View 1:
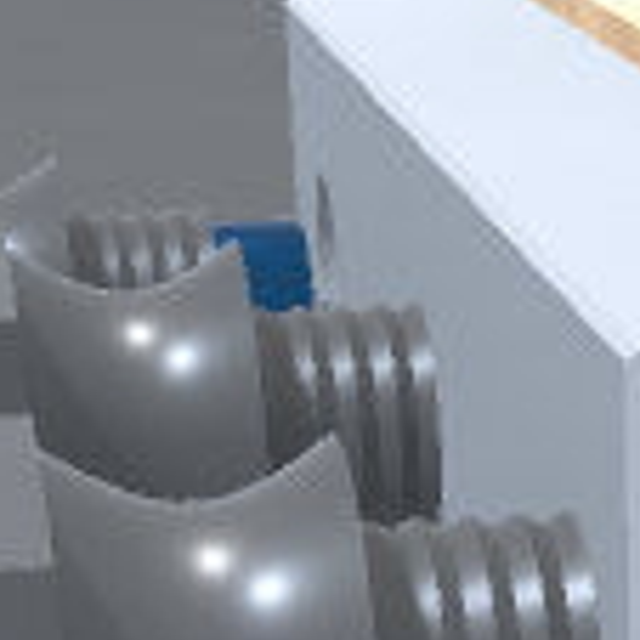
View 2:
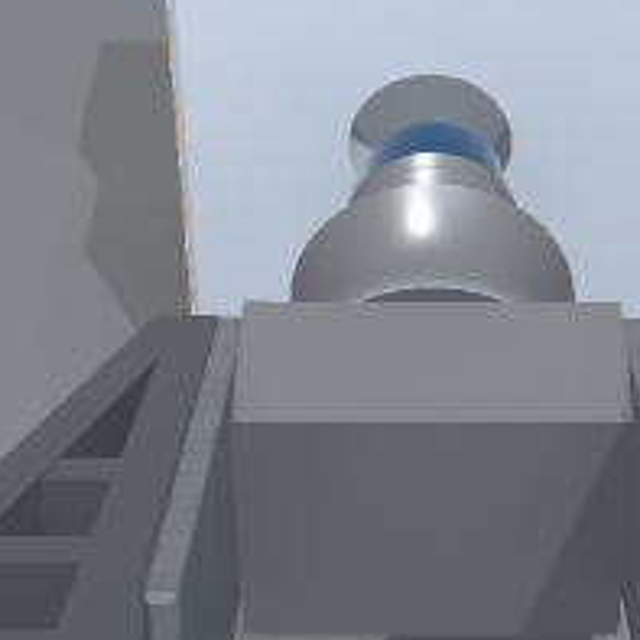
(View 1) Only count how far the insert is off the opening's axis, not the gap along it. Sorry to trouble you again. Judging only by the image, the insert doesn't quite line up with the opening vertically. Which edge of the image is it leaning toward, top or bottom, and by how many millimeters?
Bottom, 2.2 mm
